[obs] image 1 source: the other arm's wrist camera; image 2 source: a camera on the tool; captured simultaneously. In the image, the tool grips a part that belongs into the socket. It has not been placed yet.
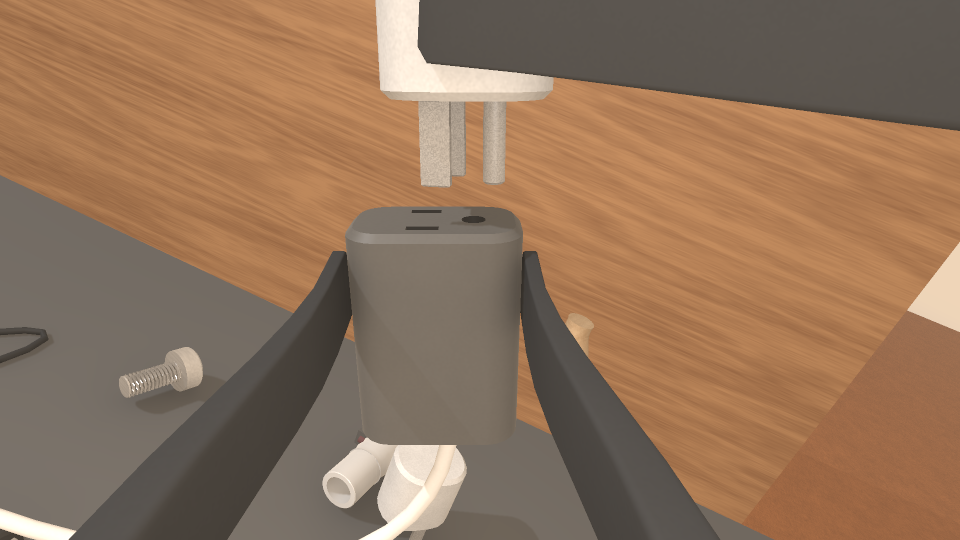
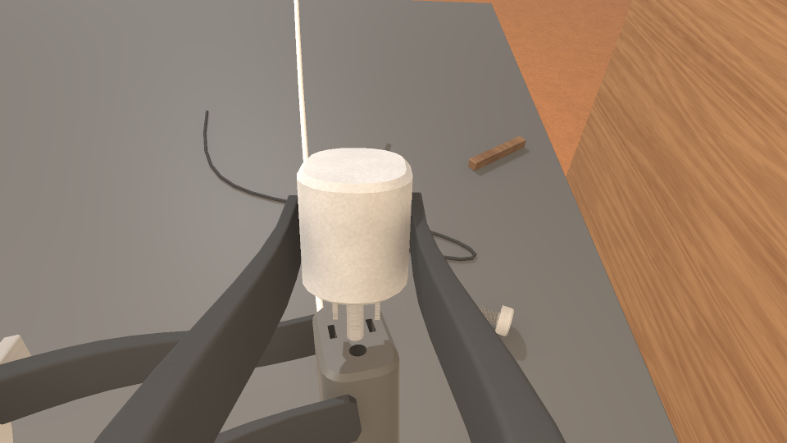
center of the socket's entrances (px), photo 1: [447, 219]
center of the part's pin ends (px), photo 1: [467, 182]
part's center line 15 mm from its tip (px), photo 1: [467, 110]
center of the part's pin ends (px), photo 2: [356, 324]
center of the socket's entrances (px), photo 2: [354, 338]
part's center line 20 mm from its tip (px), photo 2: [355, 265]
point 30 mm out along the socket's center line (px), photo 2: [350, 254]
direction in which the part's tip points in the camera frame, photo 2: [-0.03, 0.92, 0.40]
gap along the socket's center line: 8.5 mm
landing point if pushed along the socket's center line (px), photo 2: [357, 347]
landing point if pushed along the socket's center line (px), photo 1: [467, 219]
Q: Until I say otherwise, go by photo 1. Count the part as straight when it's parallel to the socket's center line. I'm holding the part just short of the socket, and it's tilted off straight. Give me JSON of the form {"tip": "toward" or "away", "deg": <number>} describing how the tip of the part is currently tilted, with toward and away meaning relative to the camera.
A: {"tip": "toward", "deg": 2.2}
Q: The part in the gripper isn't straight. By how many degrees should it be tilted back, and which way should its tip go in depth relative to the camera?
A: 2.2°, tip away from the camera
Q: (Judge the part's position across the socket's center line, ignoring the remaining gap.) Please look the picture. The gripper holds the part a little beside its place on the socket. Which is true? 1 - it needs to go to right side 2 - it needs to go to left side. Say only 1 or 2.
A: 2
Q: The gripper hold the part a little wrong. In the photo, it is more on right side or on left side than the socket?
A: Right side
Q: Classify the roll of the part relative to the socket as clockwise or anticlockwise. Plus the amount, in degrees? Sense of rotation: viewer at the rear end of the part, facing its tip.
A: 12.8° clockwise
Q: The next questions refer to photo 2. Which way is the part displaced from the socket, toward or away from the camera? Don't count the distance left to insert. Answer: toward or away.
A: toward
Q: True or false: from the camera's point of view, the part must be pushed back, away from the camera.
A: True
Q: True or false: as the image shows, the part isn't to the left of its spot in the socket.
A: True
